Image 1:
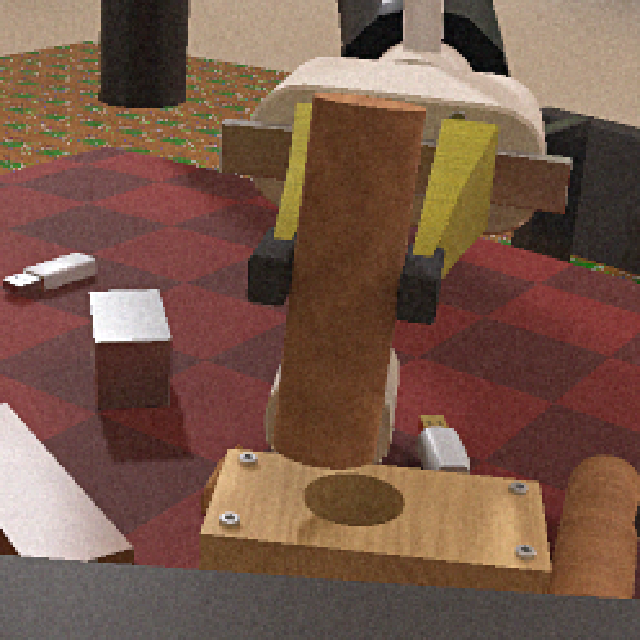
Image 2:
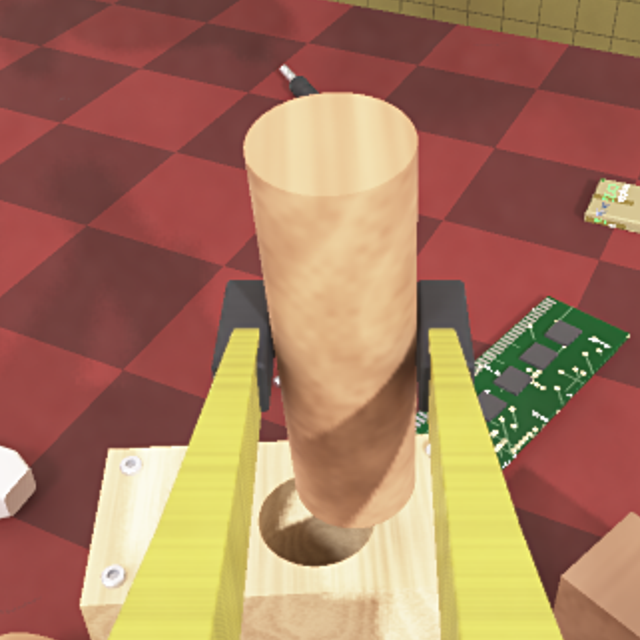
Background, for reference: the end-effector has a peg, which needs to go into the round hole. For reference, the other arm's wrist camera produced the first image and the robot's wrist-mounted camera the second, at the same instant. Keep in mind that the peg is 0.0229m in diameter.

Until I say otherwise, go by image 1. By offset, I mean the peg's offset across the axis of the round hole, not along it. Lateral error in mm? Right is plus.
-7.7 mm

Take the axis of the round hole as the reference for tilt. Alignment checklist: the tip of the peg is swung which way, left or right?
left

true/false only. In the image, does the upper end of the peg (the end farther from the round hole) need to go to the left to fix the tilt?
true

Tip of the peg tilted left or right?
Left

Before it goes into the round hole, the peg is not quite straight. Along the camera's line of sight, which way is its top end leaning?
Away from the camera
